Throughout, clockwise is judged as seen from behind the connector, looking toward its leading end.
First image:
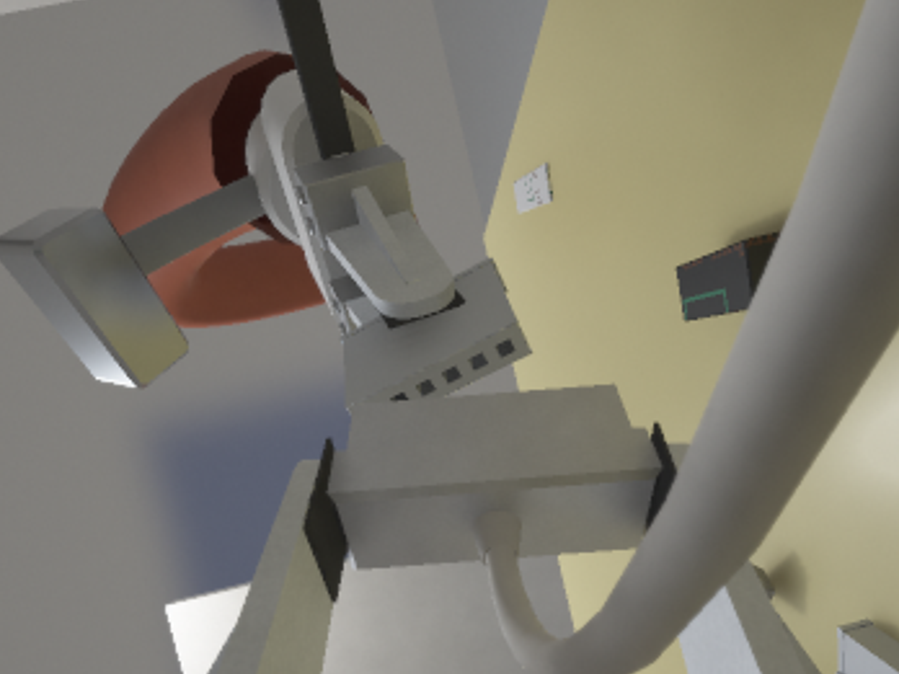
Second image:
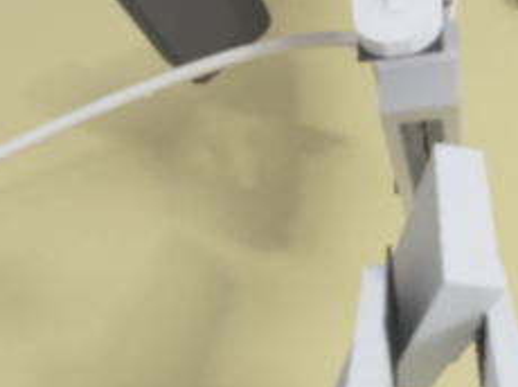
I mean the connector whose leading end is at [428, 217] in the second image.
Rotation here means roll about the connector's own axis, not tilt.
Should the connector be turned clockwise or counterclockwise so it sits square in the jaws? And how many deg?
18 deg counterclockwise

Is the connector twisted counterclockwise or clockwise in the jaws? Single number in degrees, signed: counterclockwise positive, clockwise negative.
-18
